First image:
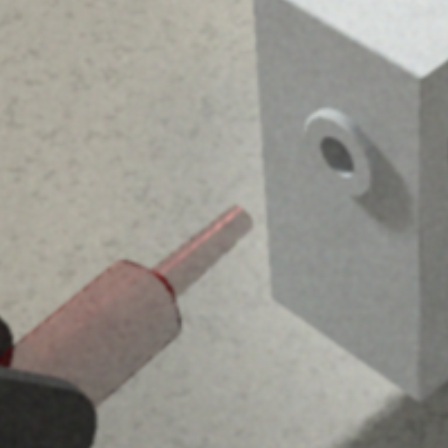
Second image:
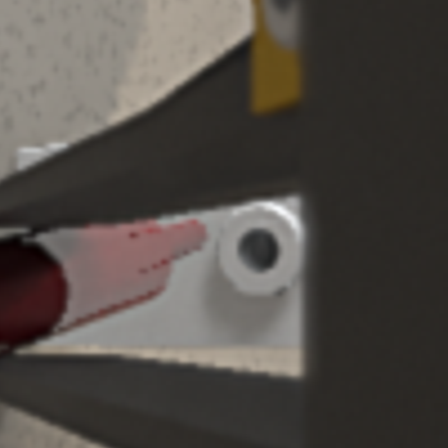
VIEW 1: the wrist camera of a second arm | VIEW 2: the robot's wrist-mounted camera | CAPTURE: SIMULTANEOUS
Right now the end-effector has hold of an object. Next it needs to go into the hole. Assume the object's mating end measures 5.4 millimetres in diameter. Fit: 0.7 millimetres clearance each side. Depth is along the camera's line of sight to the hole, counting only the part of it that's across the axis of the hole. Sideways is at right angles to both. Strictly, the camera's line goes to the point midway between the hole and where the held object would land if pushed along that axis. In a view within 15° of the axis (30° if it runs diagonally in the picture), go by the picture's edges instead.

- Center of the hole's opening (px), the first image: [337, 156]
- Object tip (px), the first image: [241, 217]
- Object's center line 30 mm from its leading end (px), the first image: [92, 345]
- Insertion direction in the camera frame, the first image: [0.66, -0.46, 0.60]
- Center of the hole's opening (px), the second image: [258, 250]
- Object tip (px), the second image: [194, 235]
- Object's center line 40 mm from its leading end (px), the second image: [49, 280]
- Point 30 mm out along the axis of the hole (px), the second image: [167, 261]
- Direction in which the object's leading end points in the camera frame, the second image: [0.56, -0.19, 0.81]
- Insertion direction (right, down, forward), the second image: [0.57, -0.09, 0.82]
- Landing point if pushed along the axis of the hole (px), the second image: [241, 231]
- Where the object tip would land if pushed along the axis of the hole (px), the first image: [322, 160]
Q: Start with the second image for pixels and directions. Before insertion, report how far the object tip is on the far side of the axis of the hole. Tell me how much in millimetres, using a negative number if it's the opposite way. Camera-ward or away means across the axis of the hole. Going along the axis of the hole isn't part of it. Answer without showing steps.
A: 2.4
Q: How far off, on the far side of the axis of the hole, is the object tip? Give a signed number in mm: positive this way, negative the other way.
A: 2.4
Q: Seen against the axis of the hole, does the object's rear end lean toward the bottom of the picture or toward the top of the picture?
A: Down
